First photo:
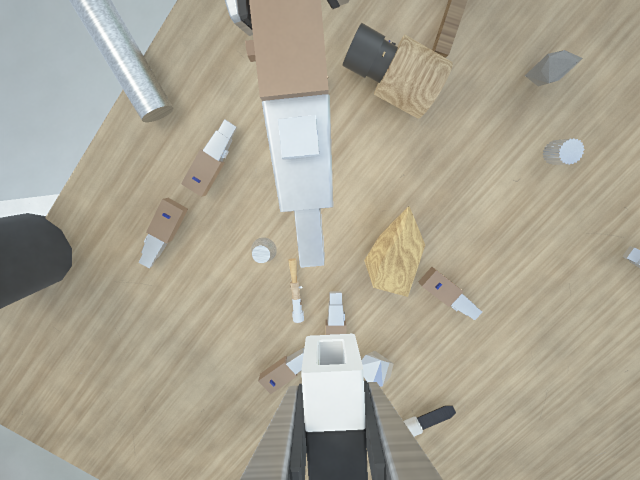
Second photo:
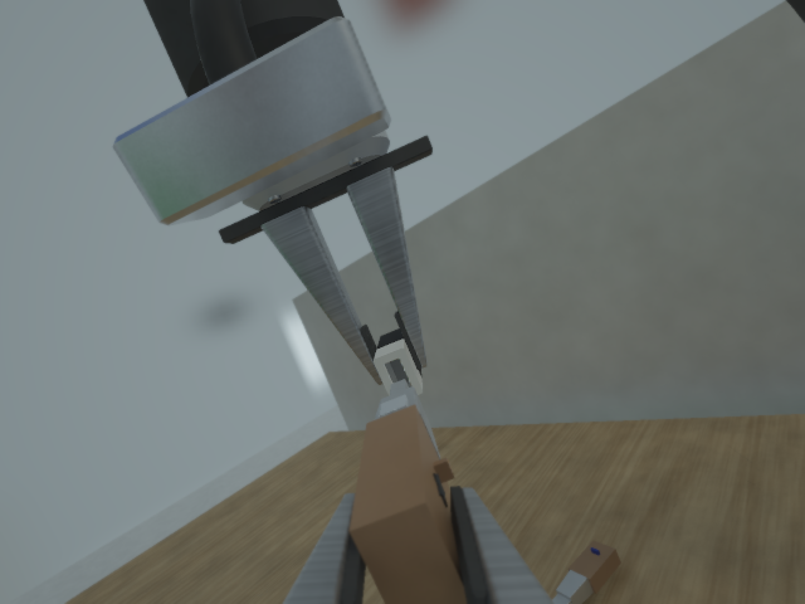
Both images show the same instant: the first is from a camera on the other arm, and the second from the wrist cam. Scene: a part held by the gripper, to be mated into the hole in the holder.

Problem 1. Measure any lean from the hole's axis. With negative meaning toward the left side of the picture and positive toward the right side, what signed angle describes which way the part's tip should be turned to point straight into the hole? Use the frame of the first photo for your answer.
-2°

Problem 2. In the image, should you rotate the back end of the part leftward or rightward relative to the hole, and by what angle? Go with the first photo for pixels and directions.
Rightward, 2°

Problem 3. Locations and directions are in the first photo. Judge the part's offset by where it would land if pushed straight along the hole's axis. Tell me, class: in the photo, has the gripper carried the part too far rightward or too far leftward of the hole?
It has carried it too far leftward.

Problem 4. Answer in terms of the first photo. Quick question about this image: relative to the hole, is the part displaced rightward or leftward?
It's displaced leftward.
